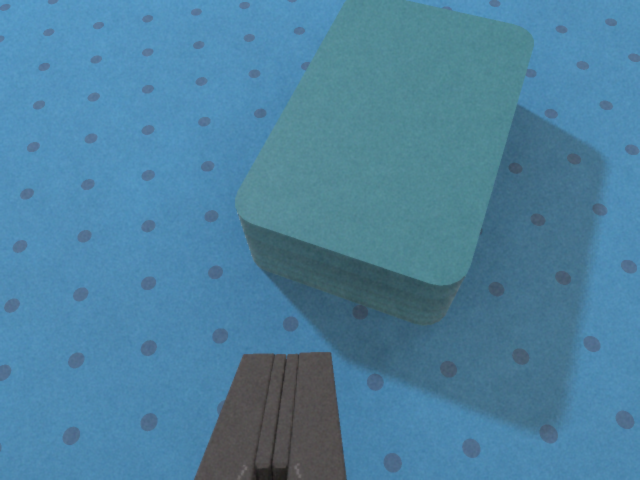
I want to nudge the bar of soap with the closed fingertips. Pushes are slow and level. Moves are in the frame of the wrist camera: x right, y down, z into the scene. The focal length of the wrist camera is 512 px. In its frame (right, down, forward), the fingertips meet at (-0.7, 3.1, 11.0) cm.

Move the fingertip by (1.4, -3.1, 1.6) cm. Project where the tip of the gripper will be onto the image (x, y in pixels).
(348, 238)

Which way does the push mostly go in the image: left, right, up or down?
up

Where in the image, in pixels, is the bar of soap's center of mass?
(392, 144)

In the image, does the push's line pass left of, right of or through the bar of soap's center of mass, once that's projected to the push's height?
Through it

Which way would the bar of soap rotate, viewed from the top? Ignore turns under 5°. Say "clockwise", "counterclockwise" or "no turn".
no turn

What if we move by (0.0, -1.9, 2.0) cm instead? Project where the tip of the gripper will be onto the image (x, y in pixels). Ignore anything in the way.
(293, 286)

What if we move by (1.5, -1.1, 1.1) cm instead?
(355, 322)

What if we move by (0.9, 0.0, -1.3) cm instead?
(331, 403)

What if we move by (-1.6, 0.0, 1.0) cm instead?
(223, 371)

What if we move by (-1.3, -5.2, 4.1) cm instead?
(254, 166)
